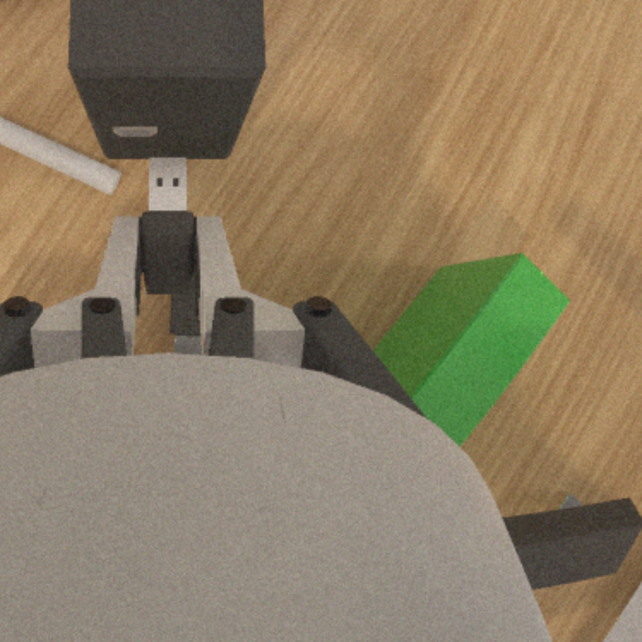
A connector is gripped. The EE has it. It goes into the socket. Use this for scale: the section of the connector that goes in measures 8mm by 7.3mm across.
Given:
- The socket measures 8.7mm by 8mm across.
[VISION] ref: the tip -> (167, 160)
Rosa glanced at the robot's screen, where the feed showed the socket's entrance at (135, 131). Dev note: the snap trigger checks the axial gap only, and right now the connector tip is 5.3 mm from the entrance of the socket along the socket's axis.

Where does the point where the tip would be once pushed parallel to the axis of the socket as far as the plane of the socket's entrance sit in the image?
(167, 136)
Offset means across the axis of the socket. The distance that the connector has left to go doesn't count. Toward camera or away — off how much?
5.1 mm away from the camera.
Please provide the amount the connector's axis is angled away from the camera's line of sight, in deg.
79
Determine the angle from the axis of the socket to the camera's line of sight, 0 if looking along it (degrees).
77
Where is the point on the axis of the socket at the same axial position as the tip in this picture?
(135, 155)
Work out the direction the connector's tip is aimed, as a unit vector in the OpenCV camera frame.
[0.00, -0.99, 0.14]
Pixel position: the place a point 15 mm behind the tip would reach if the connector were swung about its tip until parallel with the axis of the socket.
(167, 227)
